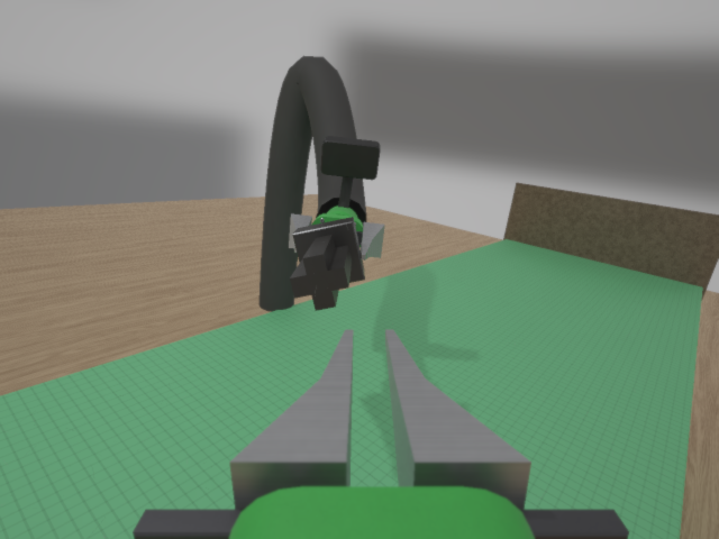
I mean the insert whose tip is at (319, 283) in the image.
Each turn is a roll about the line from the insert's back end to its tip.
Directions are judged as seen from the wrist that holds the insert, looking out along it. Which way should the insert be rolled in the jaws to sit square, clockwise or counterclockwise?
Counterclockwise
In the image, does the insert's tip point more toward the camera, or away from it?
Toward
